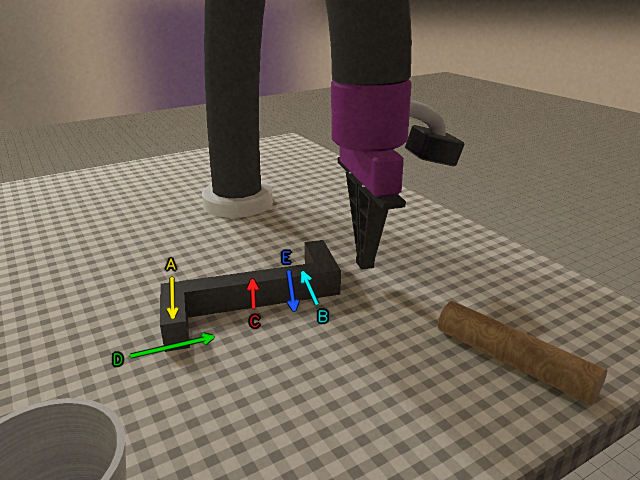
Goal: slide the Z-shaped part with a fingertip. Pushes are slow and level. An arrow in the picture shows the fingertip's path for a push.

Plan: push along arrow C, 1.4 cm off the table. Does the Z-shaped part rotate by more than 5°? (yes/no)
no
